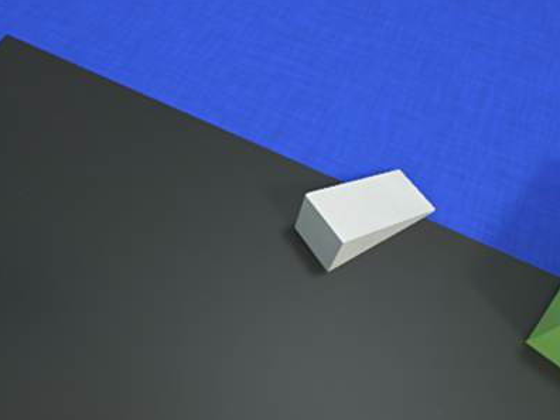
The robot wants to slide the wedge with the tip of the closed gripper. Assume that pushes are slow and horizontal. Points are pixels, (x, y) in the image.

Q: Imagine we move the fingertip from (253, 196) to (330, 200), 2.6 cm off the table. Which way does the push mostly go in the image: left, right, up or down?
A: right

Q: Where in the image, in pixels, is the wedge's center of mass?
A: (355, 217)

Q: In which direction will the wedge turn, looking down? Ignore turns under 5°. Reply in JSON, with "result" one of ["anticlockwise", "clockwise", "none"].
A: {"result": "none"}
